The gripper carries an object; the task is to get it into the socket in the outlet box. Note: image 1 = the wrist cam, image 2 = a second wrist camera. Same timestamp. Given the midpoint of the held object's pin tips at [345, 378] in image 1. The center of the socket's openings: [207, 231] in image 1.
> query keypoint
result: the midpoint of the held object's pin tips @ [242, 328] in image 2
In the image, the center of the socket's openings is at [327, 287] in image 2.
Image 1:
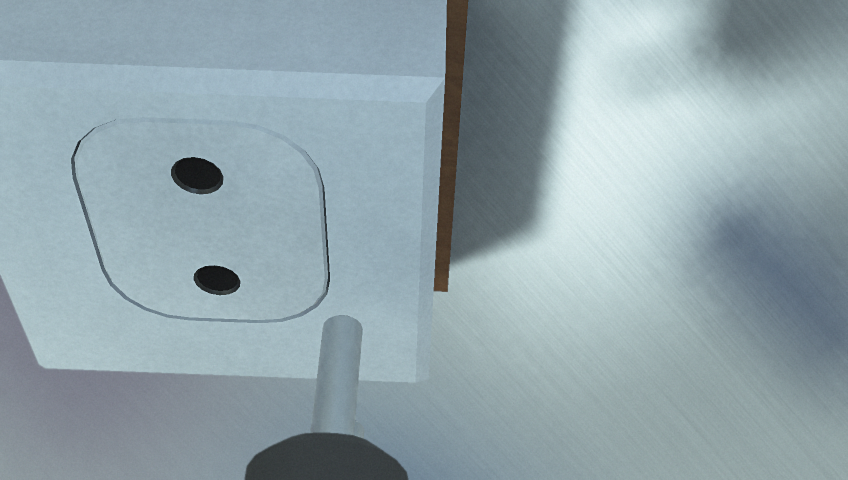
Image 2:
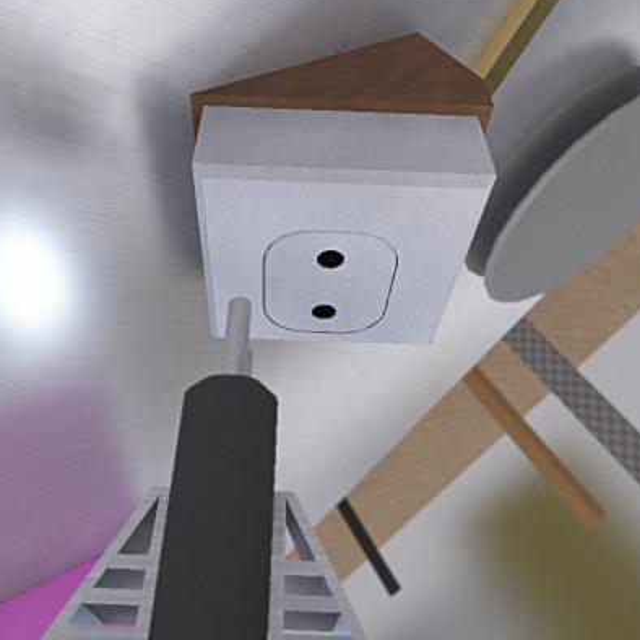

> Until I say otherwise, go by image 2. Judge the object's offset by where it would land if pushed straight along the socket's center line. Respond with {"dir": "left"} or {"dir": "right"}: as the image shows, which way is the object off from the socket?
{"dir": "left"}
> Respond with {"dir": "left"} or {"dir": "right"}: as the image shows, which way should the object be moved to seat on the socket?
{"dir": "right"}
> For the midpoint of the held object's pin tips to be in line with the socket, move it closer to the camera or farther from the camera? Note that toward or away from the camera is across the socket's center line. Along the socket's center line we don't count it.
farther
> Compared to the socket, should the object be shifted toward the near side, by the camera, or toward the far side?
Toward the far side, 6.5 mm.
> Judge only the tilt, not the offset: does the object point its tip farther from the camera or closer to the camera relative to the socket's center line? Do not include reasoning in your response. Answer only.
closer
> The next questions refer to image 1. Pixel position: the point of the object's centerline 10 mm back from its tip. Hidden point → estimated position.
[338, 450]
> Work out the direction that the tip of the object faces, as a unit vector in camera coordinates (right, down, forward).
[0.02, -0.70, 0.71]
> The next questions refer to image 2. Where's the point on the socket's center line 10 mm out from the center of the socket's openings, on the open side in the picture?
[327, 323]
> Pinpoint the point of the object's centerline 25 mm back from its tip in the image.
[230, 450]
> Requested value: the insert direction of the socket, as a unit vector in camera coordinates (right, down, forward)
[0.03, -0.74, 0.67]
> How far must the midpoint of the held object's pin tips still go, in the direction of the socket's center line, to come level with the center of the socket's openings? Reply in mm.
16.6 mm
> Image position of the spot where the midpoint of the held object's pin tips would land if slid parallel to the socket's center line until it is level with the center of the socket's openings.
[247, 266]
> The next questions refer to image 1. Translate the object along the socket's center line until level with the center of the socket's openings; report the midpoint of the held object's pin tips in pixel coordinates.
[355, 269]
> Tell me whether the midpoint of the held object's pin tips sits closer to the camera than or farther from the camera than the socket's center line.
farther
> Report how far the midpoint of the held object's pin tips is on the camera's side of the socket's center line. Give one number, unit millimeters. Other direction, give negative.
-3.1
